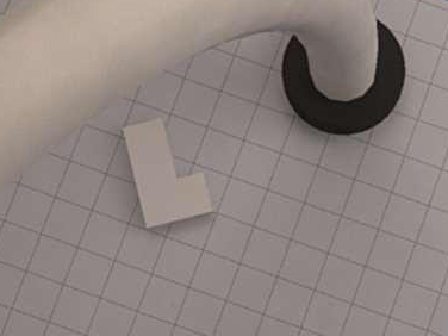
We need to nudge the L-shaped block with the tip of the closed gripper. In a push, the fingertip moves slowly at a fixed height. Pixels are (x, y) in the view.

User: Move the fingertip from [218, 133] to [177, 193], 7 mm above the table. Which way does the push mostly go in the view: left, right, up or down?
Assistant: down

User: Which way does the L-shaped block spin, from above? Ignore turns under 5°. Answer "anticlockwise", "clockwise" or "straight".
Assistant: clockwise
